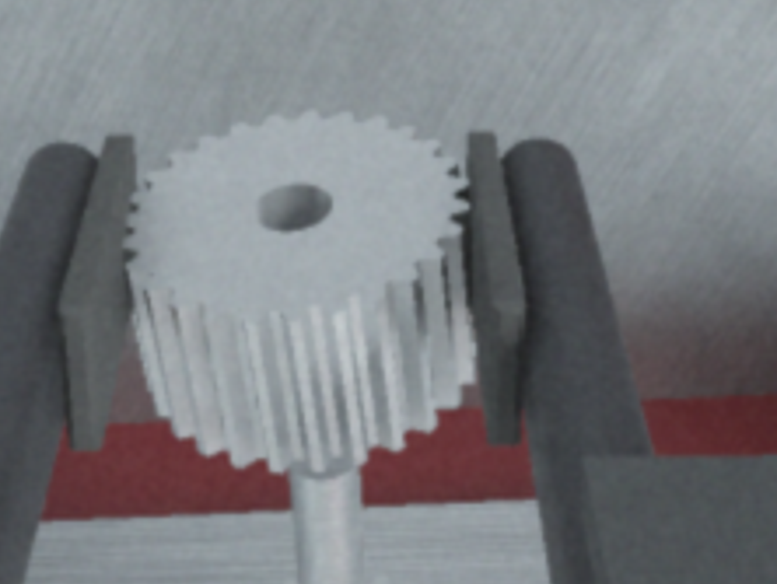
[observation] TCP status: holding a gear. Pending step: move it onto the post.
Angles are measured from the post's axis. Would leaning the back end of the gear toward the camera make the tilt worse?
Yes
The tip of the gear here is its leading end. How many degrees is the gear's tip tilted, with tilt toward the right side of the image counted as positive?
3.5°
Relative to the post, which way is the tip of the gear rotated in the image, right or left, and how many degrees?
Right, 3.5 degrees
